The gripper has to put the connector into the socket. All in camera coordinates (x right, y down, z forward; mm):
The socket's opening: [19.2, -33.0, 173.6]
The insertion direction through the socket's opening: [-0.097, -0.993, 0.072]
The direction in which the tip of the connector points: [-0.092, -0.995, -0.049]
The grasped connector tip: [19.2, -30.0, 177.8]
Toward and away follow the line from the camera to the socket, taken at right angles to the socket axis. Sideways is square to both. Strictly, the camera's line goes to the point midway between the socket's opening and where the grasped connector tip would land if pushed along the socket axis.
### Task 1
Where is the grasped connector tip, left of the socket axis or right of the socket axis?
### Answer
left
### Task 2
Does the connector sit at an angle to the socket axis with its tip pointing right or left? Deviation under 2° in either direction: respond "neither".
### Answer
neither
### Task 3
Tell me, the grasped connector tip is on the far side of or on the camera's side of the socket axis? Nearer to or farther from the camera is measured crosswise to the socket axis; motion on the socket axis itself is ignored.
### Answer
far side
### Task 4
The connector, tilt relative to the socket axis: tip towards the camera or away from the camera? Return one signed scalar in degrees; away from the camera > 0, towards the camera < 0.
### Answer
-7
